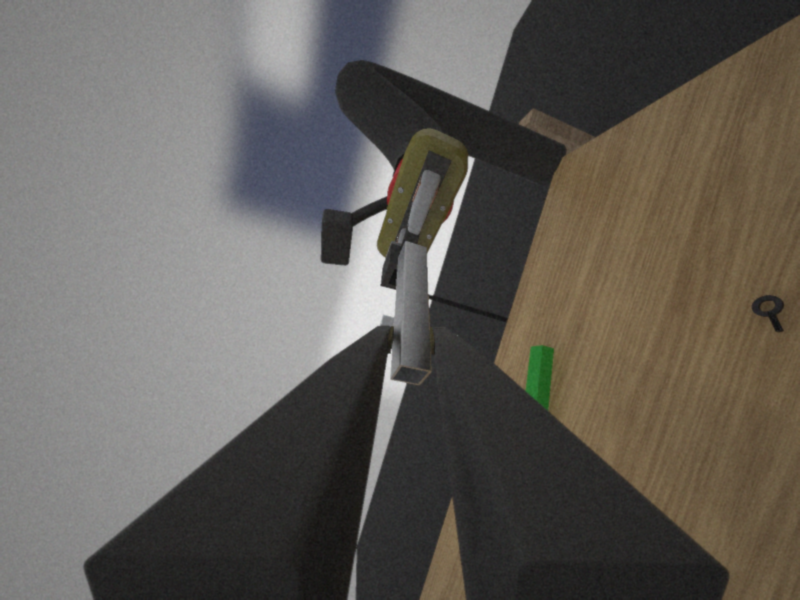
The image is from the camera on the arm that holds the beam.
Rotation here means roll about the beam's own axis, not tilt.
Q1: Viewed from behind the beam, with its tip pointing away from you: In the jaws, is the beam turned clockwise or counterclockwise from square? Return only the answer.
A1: Clockwise
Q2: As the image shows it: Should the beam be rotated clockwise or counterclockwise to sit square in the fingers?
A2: Counterclockwise
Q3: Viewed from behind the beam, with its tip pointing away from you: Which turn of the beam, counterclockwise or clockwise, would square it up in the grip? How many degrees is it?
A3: Counterclockwise, 20°
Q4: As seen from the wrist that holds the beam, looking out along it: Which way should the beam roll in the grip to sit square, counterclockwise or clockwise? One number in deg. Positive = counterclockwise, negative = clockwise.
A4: +20
